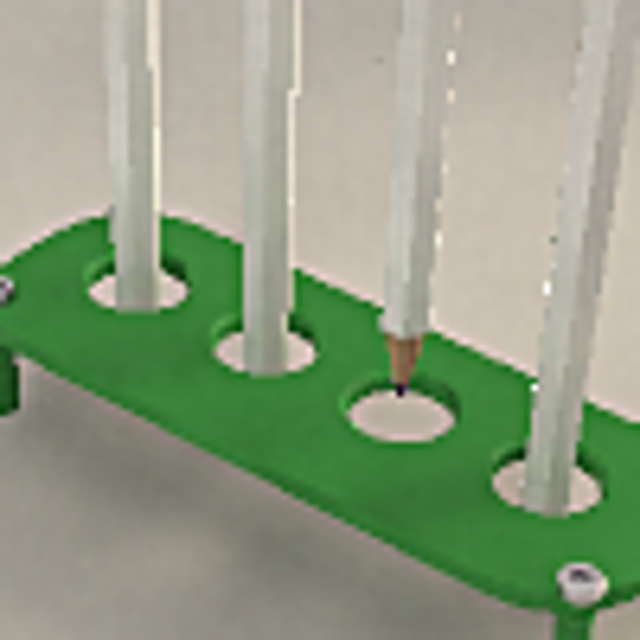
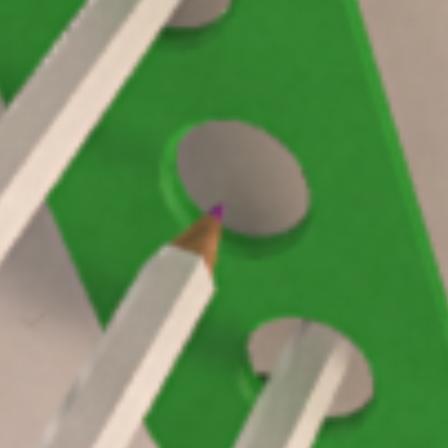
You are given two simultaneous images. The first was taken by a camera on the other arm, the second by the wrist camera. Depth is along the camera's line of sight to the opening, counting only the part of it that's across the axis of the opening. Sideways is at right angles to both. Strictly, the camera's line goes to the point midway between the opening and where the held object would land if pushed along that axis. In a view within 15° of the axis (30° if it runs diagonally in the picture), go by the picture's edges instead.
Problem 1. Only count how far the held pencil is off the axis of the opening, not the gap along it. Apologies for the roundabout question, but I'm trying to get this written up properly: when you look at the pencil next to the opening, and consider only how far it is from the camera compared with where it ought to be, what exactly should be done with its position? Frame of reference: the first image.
Move it farther from the camera
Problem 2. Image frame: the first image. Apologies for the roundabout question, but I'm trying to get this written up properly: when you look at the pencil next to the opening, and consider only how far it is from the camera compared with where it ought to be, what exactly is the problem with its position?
It's too close to the camera
